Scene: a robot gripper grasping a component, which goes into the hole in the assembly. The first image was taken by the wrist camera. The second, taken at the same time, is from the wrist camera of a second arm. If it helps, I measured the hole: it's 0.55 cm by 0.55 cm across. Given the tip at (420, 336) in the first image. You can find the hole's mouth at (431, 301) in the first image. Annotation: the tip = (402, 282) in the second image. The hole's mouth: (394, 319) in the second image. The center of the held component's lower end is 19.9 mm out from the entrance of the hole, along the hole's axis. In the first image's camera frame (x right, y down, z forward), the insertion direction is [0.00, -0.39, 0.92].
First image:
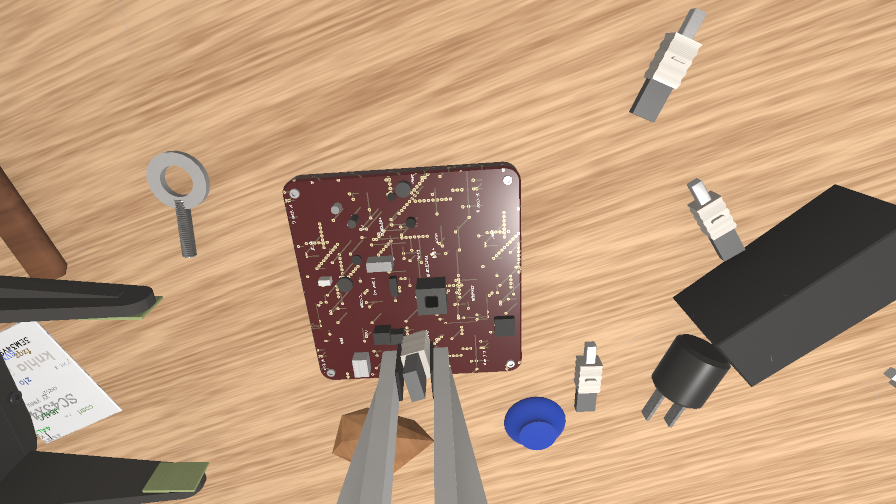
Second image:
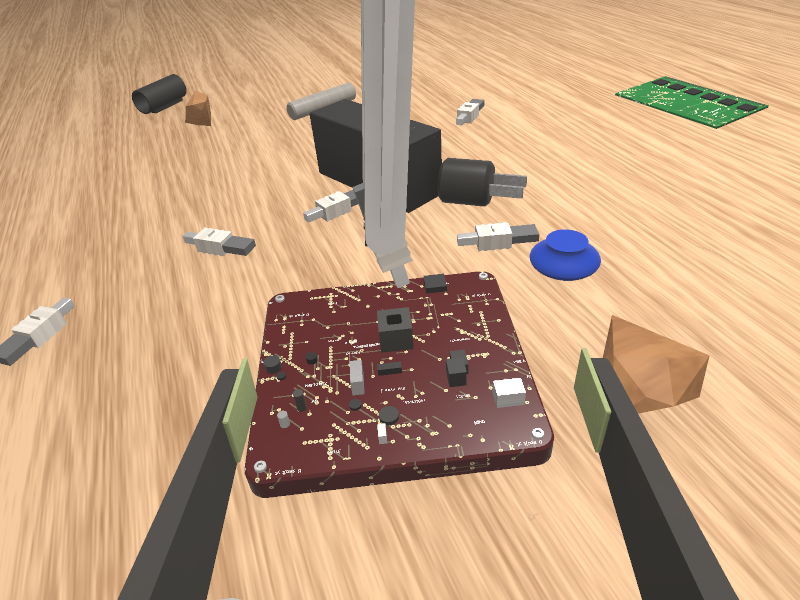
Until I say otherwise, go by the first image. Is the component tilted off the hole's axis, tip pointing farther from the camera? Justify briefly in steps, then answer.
Tip at (420, 336)
30 mm back along its center line: (415, 372)
If it were straight, that would be at (414, 388)
The difference has a component of 15.1 px closer to the camera
At about 2.48 px/mm, that's 15.1 / 2.48 = 6.1 mm
Its tail end leans asin(6.1 / 30) = 12° that way, so its tip points farther from the camera
Answer: Yes
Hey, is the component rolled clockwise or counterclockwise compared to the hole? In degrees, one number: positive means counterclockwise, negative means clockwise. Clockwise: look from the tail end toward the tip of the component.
+12
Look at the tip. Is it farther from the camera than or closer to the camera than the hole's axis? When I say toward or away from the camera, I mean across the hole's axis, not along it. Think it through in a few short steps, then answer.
The first image: tip at (420, 336), hole at (431, 301)
The second image: tip at (402, 282), hole at (394, 319)
Let g be the gap along the axis, d the offset away from the first image's camera, and s the offset to the right in the first image
s ≈ -3.3 mm
In the first image it looks 13.8 mm out along the axis: 0.49 g + 0.87 d + 0.01 s = 13.8
In the second image it looks 12.6 mm out along the axis: 0.76 g - 0.09 d + 0.64 s = 12.6
Solving: g = 19.9 mm, d = 4.7 mm
Answer: Farther
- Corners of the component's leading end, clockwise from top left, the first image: (412, 332), (424, 329), (427, 340), (416, 344)
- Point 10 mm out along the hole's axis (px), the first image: (430, 314)
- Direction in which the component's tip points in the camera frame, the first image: [-0.01, -0.20, 0.98]
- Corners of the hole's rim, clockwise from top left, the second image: (386, 315), (400, 313), (401, 323), (387, 324)
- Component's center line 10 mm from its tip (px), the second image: (394, 260)
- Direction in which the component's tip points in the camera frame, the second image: [0.27, 0.76, 0.59]
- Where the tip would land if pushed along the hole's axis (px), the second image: (405, 324)
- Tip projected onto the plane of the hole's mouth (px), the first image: (422, 310)
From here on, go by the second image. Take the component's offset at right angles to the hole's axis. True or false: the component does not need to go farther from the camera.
False
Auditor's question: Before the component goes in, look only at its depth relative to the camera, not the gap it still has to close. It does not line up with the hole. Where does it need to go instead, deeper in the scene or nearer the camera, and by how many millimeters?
Deeper in the scene, 3.9 mm
